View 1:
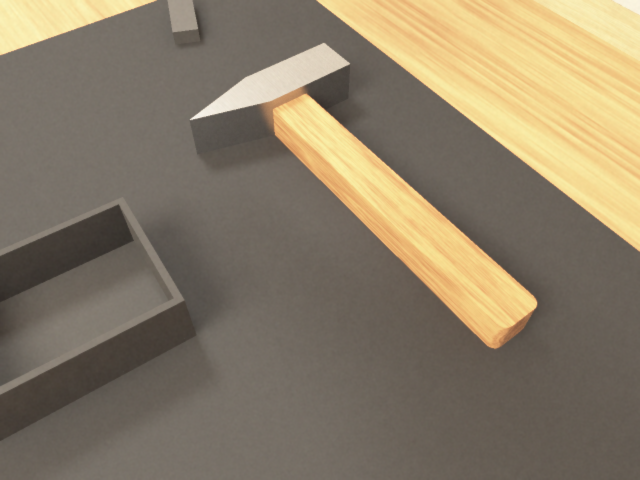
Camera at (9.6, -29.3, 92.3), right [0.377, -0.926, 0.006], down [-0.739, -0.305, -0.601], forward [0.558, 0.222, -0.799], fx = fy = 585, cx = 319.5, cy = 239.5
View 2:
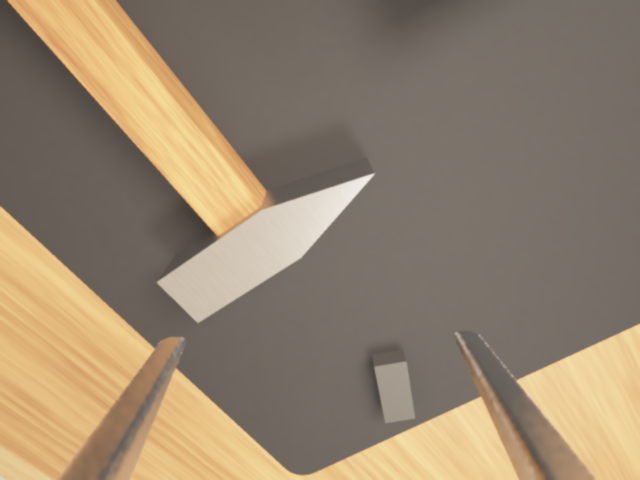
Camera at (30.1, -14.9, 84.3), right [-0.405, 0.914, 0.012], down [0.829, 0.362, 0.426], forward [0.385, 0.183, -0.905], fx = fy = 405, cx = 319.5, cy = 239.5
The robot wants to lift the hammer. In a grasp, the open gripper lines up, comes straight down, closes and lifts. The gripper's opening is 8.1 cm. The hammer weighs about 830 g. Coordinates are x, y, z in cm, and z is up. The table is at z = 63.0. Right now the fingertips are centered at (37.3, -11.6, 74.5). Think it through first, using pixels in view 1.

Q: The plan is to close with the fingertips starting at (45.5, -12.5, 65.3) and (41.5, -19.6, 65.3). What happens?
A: Open fingertips: (292, 40) and (361, 94)
Their height above the table: 2.3 cm
Way in: clear.
The fingers overlap it by 0.8 cm from their tips.
Width at the pads: 3.1 cm
Once gripped, the pads press on it head-on.
Weight: about 830 g
Center of mass: (292, 106), 4.2 cm horizontally from the middle of where it's gripped
That's more twist than the pads can resist.
Answer: It swings in the fingers, since they grip too far from its center of mass.
